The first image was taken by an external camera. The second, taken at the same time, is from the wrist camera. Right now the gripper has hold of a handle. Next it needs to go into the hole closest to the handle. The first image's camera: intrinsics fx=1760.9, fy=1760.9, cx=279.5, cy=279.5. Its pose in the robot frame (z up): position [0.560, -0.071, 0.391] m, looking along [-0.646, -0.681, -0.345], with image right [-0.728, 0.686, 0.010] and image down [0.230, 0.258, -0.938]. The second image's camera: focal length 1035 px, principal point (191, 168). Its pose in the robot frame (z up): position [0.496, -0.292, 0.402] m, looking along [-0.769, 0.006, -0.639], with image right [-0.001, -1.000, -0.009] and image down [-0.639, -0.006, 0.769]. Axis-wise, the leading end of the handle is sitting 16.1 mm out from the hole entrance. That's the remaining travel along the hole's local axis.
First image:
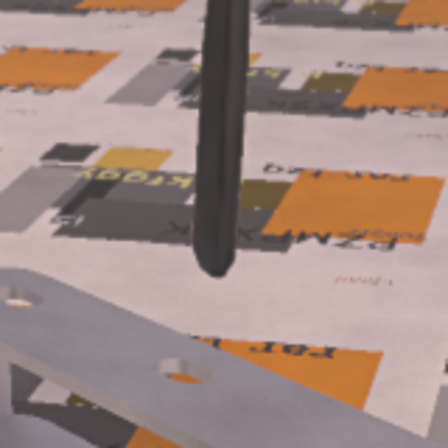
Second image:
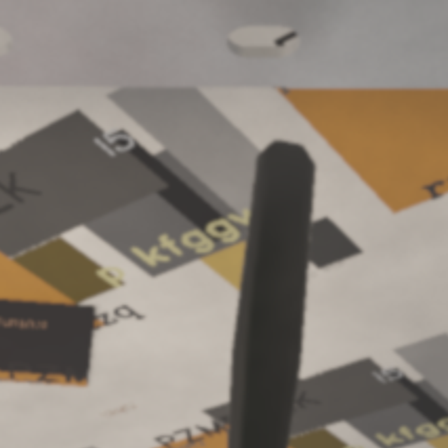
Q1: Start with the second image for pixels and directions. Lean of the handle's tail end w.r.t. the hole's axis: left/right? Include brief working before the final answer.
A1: Leading end at (287, 147)
50 mm back along its center line: (263, 386)
If it were straight, that would be at (304, 395)
The difference has a component of 40.2 px left
At about 6.59 px/mm, that's 40.2 / 6.59 = 6.1 mm
Its tail end leans asin(6.1 / 50) = 7° that way, so its leading end points right
Answer: left
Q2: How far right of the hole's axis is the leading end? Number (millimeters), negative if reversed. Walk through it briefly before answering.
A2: Leading end at (287, 147), hole at (263, 42)
Gap along the axis ≈ 16.1 mm
Pushed straight in, it lands at (283, 84)
Its miss has a component of 17.3 px right
Scale that way ≈ 5.3 px/mm
Offset = 17.3 / 5.3 = 3.3 mm
Answer: 3.3
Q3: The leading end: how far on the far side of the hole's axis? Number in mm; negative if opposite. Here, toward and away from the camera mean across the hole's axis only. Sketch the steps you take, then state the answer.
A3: The second image: leading end at (287, 147), hole at (263, 42)
The first image: leading end at (212, 270), hole at (183, 371)
Let g be the gap along the axis, d the offset away from the second image's camera, and s the offset to the right in the second image
s ≈ 3.3 mm
In the second image it looks 19.4 mm out along the axis: 0.69 g + 0.73 d - 0.01 s = 19.4
In the first image it looks 5.6 mm across the axis (right is positive): 0.69 d - 0.72 s = 5.6
Solving: g = 15.9 mm, d = 11.6 mm
Answer: 11.6
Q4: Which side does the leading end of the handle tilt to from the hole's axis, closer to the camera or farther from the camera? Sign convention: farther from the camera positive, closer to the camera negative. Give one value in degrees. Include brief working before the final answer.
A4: If it were straight, the handle would be seen about 49° from end-on
It's seen about 47° from end-on
Its tail end leans 49 - 47 = 2° closer to the camera, so its leading end points farther from the camera
Answer: 2
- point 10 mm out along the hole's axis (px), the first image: (183, 321)
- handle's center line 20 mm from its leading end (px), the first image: (218, 174)
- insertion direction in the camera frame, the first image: [-0.01, 0.94, 0.35]
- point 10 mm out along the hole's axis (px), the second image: (265, 80)
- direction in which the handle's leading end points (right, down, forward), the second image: [0.14, -0.74, 0.66]
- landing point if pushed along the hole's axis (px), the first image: (212, 349)
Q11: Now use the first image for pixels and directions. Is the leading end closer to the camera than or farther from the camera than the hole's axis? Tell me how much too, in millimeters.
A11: 10.6 mm farther
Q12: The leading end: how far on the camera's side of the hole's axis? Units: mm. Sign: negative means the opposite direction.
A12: -10.6
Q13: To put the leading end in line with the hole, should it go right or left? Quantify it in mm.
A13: 5.5 mm left
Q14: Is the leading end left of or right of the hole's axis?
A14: right
